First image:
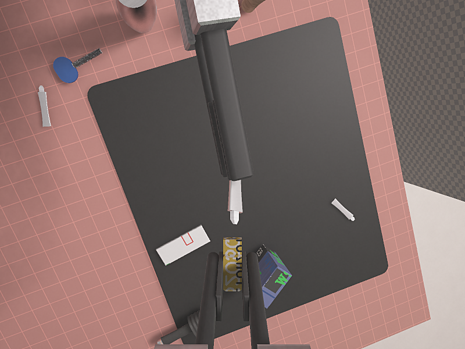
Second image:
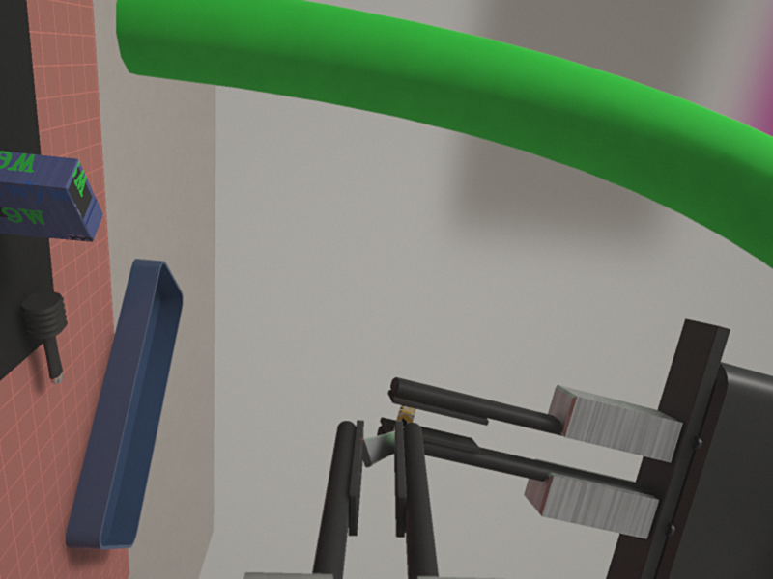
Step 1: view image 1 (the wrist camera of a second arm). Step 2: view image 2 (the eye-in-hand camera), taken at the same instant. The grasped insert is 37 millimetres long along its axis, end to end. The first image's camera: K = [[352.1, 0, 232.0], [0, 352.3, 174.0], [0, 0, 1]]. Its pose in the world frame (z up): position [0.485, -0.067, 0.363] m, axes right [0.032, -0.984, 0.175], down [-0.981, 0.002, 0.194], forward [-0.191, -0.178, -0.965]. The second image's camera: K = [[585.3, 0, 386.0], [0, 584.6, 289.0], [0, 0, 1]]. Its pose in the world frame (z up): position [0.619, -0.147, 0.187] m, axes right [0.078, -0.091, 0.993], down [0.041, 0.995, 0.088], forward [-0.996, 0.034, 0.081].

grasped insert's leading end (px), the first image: [235, 224]
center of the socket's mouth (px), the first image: [232, 238]
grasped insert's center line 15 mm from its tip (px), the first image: [235, 191]
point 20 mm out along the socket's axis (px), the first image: [232, 194]
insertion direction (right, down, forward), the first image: [0.00, 1.00, 0.01]
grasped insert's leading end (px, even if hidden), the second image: [420, 432]
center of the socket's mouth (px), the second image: [403, 425]
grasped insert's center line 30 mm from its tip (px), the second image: [377, 448]
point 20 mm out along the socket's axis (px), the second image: [398, 442]
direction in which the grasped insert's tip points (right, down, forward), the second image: [0.45, 0.08, 0.89]
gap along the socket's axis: 7.4 mm
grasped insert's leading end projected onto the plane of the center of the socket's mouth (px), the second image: [421, 426]
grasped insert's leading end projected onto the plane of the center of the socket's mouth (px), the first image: [235, 240]

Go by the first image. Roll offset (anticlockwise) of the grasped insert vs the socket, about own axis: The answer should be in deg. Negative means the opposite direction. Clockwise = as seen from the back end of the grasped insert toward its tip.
+38

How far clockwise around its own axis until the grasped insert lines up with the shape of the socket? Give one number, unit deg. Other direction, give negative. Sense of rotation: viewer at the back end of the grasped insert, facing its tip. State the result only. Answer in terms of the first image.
+38

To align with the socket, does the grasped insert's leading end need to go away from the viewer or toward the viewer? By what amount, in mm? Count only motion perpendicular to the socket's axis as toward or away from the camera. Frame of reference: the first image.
away, 6.0 mm

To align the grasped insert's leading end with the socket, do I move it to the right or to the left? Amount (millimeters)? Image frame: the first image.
left, 1.3 mm

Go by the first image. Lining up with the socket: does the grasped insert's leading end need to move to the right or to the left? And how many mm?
left, 1.3 mm

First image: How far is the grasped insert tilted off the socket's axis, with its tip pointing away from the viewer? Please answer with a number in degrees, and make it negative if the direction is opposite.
-21

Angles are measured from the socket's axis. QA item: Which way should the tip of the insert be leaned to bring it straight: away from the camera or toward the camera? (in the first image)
The tip should be leaned 21° away from the camera.
